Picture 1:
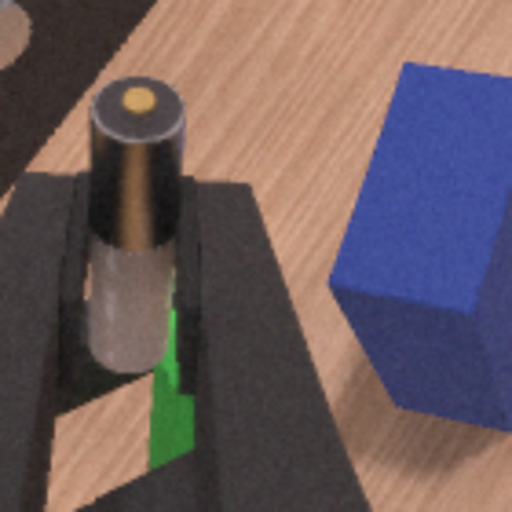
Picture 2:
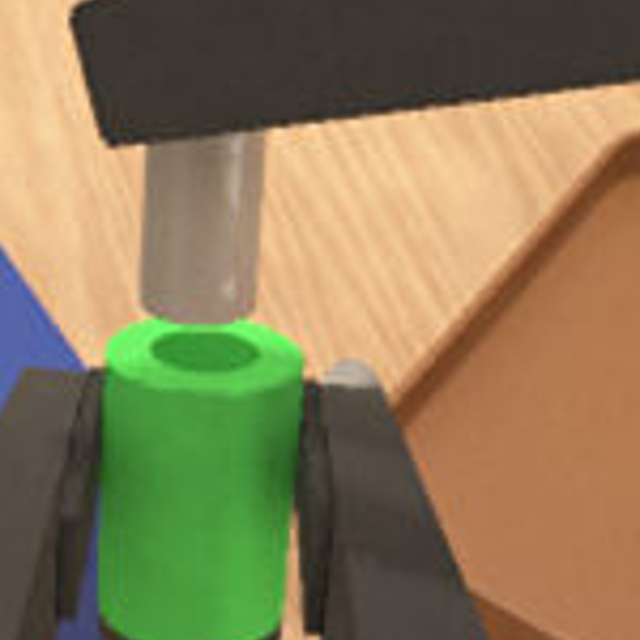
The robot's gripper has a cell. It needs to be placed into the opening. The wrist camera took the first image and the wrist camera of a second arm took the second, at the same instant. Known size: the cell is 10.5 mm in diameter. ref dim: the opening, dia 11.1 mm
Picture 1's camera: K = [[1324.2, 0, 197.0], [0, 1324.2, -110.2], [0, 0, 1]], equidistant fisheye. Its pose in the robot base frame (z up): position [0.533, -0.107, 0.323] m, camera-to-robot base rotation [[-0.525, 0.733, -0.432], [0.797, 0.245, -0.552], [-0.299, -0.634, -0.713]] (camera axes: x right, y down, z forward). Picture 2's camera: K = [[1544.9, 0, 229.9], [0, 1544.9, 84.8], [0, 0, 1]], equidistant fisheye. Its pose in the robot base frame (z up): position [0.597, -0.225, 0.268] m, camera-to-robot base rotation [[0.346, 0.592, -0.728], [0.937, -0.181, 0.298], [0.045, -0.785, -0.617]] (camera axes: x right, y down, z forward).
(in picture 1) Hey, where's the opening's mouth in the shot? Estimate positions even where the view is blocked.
(226, 346)

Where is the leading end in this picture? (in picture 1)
(128, 343)

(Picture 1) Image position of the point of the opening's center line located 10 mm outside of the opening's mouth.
(231, 304)

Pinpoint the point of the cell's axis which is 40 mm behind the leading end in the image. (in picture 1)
(137, 131)

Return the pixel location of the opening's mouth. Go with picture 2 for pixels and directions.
(204, 350)

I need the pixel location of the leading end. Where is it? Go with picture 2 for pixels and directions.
(196, 306)

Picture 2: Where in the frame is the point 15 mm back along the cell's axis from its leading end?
(205, 143)

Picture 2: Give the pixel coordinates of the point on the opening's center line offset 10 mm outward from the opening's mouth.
(210, 257)

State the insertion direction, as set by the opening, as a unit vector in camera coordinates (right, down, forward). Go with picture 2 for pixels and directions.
[-0.06, 0.97, 0.23]

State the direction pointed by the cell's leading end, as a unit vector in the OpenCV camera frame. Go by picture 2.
[-0.06, 0.97, 0.23]

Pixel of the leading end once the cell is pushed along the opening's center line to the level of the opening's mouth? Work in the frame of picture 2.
(191, 418)

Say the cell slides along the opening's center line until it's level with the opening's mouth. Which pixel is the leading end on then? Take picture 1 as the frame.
(126, 388)

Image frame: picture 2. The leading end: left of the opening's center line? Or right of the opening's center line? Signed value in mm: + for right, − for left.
-1

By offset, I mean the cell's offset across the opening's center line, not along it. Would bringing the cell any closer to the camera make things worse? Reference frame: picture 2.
Yes

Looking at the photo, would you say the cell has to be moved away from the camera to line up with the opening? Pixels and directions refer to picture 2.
Yes
